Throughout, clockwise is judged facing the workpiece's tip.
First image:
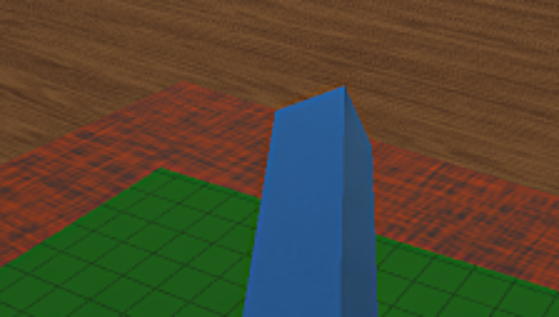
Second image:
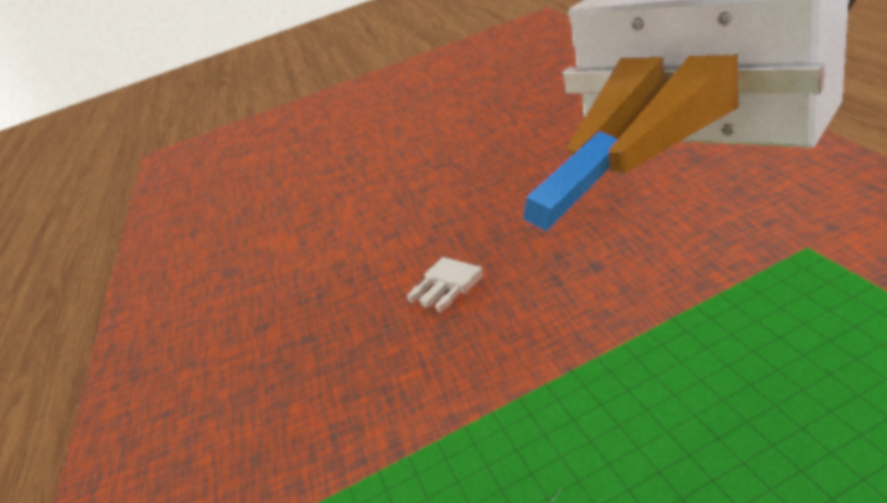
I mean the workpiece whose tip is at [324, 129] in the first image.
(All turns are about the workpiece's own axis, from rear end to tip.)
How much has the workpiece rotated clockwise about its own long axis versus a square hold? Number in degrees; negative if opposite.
21
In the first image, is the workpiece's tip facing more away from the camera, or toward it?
Away
